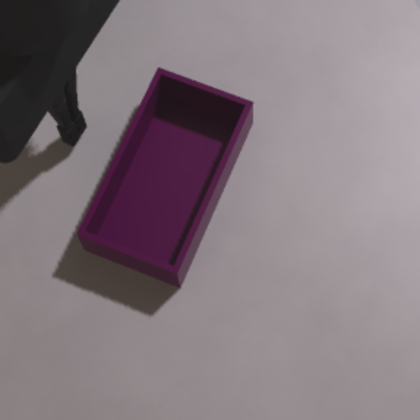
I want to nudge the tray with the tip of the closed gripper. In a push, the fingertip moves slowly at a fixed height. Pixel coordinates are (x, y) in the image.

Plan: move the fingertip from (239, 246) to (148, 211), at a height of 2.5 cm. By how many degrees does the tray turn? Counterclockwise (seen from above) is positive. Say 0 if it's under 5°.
-26
